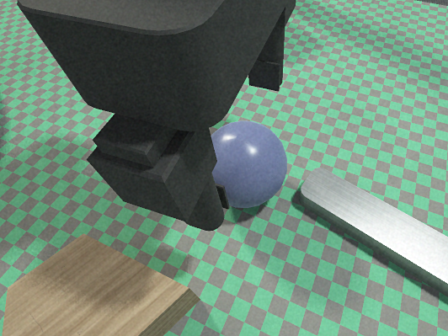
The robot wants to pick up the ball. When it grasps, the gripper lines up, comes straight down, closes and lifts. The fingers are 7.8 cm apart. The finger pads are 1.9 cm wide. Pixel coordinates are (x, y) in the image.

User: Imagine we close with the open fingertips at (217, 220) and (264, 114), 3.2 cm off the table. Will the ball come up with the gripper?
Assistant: Yes.
